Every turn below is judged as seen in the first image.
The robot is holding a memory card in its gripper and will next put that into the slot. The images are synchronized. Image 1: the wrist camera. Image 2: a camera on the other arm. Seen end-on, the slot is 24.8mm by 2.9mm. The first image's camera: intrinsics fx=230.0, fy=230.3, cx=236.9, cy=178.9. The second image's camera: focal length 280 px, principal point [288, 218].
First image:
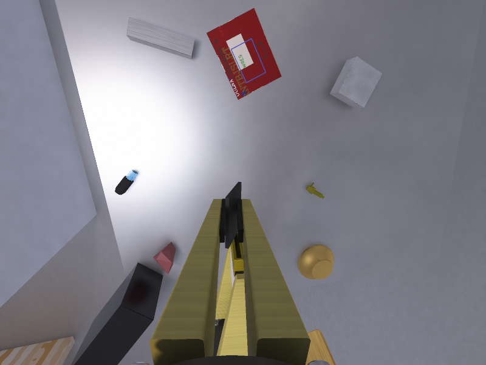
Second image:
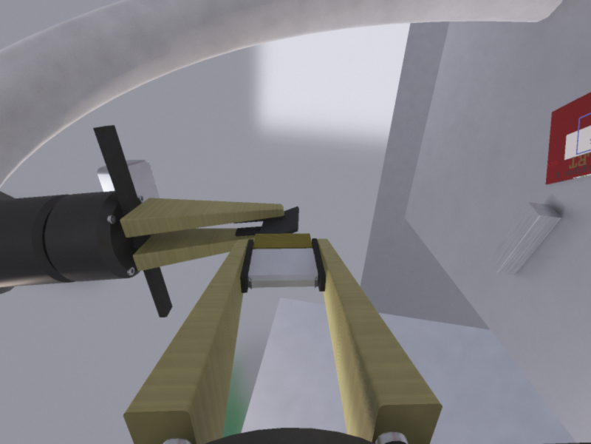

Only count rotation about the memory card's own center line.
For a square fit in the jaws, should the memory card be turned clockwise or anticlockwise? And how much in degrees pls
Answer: 18 degrees anticlockwise
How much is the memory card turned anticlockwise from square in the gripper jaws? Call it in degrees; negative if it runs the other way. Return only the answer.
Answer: -18
